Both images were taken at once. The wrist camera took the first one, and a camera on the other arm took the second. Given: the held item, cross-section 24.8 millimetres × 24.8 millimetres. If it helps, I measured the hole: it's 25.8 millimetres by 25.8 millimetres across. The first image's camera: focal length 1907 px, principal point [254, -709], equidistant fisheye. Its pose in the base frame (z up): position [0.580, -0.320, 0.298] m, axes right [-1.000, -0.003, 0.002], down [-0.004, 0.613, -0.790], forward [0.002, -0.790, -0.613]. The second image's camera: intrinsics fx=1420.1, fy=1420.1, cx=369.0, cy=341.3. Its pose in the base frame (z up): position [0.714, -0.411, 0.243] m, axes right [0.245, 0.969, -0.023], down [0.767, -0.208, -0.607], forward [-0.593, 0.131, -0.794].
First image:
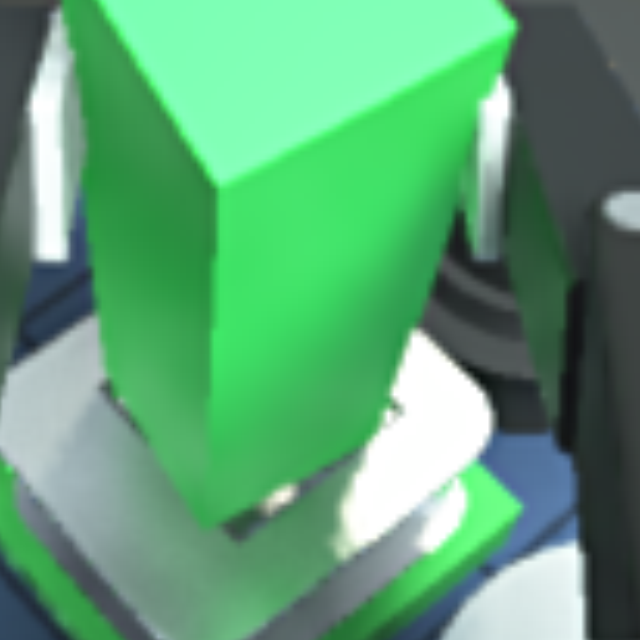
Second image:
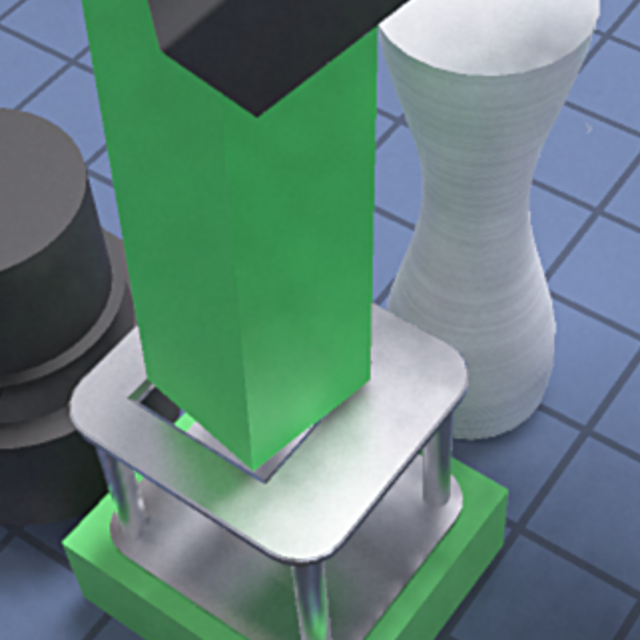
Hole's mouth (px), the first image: [252, 400]
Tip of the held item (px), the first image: [240, 404]
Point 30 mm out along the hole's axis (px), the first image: [252, 318]
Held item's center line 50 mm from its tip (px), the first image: [253, 273]
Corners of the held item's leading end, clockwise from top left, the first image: [104, 369], [275, 282], [378, 436], [203, 531]
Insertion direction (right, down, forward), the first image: [0.00, 0.79, 0.61]
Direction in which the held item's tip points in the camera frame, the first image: [-0.03, 0.76, 0.65]
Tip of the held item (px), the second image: [258, 379]
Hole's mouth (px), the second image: [250, 380]
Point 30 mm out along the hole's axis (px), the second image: [231, 256]
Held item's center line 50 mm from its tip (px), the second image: [240, 140]
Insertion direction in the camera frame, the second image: [0.02, 0.61, 0.79]
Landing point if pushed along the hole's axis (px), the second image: [259, 386]
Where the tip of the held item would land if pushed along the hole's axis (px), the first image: [240, 409]
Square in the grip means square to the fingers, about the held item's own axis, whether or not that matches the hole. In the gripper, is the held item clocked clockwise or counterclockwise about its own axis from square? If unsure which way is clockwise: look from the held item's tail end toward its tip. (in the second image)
Counterclockwise
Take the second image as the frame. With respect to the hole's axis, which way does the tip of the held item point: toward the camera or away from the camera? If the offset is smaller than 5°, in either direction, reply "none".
none
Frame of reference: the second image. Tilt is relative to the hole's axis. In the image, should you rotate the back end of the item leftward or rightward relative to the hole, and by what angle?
Leftward, 2°
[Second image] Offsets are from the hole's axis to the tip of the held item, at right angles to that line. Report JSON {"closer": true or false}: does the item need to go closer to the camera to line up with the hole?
{"closer": false}
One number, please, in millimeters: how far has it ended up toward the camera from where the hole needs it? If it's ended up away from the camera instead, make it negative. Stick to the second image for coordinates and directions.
+1 mm
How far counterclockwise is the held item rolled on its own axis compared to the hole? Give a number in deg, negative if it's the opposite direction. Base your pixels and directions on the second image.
-9
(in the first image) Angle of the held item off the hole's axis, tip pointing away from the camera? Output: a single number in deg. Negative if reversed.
3
